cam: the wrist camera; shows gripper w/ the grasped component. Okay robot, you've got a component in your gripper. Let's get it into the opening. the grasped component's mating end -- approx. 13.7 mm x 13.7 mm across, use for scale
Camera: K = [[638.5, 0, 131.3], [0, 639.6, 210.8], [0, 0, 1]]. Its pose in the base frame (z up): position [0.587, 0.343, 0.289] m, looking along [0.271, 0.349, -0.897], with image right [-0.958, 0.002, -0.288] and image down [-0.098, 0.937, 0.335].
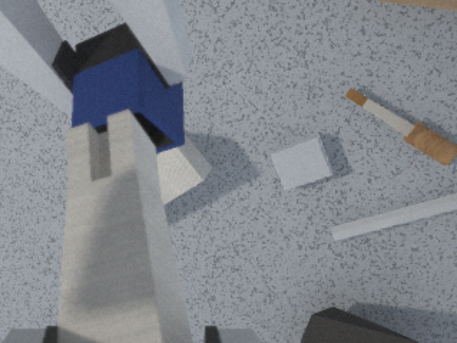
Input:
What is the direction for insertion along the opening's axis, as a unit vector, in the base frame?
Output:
[0.20, -0.71, -0.67]
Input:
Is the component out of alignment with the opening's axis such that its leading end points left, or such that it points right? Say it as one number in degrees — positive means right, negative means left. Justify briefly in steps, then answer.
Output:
Leading end at (111, 136)
30 mm back along its center line: (122, 271)
If it were straight, that would be at (109, 277)
The difference has a component of 13.3 px right
At about 5.47 px/mm, that's 13.3 / 5.47 = 2.4 mm
Its tail end leans asin(2.4 / 30) = 5° that way, so its leading end points left
Final answer: -5
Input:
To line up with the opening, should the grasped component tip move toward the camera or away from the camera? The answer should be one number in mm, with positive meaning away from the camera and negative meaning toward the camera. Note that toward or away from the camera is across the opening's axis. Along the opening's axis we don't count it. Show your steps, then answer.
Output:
Leading end at (111, 136), opening at (128, 137)
Gap along the axis ≈ 7.8 mm
Pushed straight in, it lands at (112, 104)
Its miss has a component of 33.0 px toward the camera
Scale that way ≈ 2.45 px/mm
Offset = 33.0 / 2.45 = 13.5 mm
Final answer: 13.5
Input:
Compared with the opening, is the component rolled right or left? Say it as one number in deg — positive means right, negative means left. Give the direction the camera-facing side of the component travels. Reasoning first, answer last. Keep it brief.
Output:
Across its leading end, its midline runs from (83, 145) to (141, 127)
Matched to the opening, that would run from (86, 148) to (138, 124)
So it's rolled about 11° right
Final answer: 11
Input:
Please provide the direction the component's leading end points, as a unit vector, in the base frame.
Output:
[0.29, -0.64, -0.71]
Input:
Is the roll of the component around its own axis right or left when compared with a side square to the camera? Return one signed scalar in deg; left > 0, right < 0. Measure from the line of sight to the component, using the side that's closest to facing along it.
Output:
22
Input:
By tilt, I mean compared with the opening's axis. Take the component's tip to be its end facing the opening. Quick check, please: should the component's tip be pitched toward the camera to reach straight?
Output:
Yes
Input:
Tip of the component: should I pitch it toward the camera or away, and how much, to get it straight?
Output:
Toward, 5°
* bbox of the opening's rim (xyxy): [85, 112, 171, 159]
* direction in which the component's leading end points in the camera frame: [-0.08, -0.87, 0.49]
